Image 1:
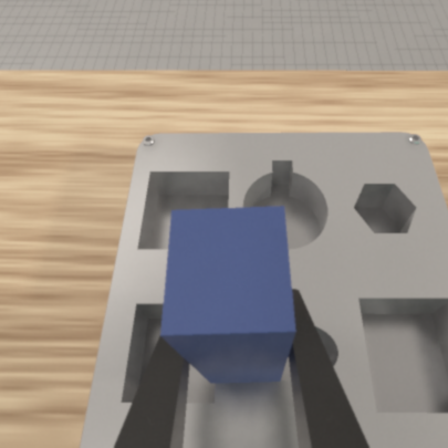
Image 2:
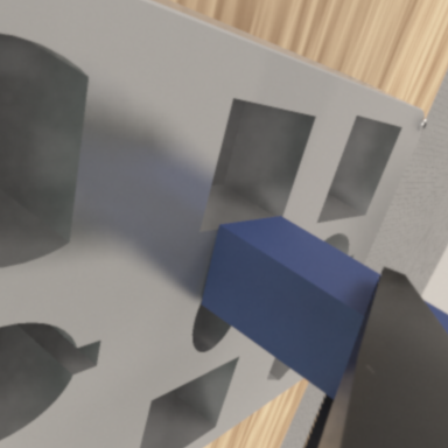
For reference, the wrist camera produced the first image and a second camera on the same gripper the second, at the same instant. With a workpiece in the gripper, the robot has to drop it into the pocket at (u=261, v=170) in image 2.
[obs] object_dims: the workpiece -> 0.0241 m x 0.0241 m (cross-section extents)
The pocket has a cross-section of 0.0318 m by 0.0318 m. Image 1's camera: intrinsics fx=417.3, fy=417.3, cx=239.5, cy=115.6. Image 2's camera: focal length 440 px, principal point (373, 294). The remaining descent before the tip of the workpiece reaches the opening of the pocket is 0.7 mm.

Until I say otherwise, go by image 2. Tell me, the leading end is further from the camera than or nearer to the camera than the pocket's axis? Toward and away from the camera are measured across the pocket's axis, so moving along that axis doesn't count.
further

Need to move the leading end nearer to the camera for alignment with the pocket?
yes
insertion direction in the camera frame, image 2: [-0.81, -0.51, 0.27]
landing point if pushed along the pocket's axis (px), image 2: (240, 256)
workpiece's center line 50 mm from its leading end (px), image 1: (237, 311)
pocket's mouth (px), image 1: (172, 350)

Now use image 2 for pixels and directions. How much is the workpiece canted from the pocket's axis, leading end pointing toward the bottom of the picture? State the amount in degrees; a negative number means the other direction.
1
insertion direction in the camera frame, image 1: [0.02, 0.62, 0.78]
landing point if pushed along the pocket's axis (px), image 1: (244, 343)
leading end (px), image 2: (242, 258)

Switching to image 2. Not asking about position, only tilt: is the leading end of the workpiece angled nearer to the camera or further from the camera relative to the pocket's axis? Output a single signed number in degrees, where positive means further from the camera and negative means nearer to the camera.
2

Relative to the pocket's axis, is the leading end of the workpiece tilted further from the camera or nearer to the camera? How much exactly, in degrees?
further, 2°
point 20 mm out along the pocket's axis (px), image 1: (163, 338)
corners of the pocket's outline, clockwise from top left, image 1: (136, 303), (218, 303), (214, 403), (121, 402)
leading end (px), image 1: (244, 343)

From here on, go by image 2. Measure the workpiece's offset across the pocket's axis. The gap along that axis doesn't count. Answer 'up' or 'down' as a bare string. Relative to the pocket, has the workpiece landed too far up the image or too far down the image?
down

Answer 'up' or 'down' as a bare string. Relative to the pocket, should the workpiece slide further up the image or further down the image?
up
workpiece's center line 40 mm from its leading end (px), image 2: (355, 331)
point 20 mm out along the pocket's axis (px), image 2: (322, 206)

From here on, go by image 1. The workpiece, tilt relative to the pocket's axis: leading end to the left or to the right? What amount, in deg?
right, 1°

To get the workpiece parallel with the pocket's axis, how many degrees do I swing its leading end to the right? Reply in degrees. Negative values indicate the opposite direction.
-1

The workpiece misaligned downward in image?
No

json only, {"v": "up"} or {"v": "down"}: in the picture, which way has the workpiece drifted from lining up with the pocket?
{"v": "up"}
